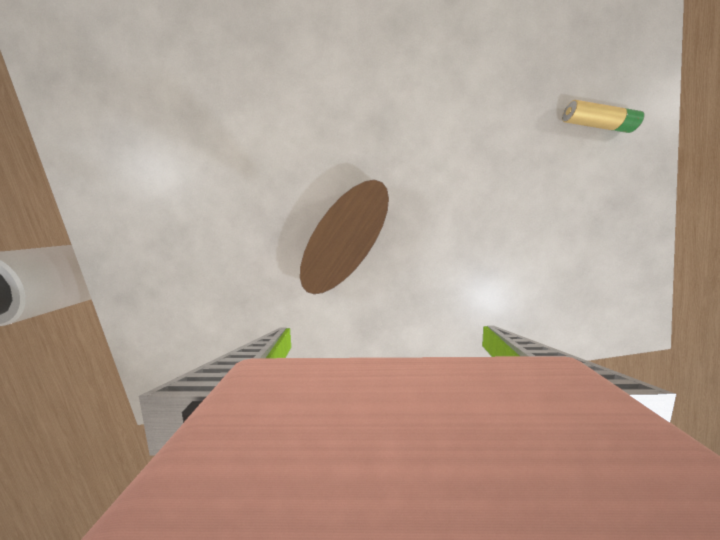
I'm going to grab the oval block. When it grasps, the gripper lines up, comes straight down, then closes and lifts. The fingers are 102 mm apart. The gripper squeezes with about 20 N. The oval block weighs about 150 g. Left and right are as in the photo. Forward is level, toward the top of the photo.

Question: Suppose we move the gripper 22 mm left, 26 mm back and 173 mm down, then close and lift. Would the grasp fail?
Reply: Yes.

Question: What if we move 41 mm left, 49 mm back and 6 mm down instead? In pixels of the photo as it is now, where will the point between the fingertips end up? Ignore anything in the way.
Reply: (315, 410)

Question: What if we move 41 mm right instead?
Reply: (462, 337)
